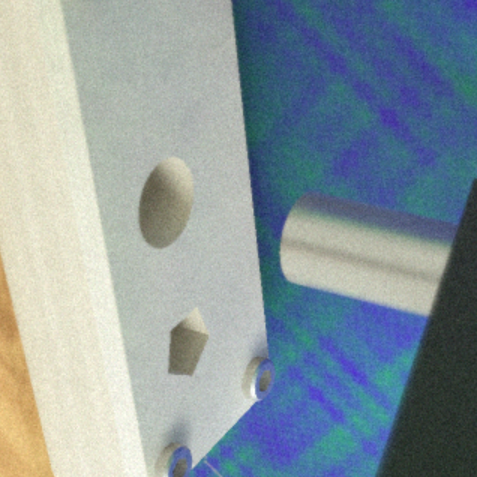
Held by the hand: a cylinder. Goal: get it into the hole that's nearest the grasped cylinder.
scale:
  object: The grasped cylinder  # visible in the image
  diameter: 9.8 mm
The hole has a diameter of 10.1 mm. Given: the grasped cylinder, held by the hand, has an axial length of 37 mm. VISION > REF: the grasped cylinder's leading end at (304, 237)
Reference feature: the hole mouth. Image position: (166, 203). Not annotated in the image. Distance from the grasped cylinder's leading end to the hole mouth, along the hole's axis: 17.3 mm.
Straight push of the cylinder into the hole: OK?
Yes. It's lined up and straight, so guide it straight in.

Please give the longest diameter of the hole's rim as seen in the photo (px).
93

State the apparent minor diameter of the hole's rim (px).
52

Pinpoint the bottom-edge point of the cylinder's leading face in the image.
(293, 282)

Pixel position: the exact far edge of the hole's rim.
(191, 209)

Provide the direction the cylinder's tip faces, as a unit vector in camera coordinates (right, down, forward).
[-0.90, -0.24, 0.36]

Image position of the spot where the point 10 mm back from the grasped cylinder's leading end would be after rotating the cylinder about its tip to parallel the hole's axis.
(390, 258)

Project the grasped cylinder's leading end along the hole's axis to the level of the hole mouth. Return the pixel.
(166, 203)
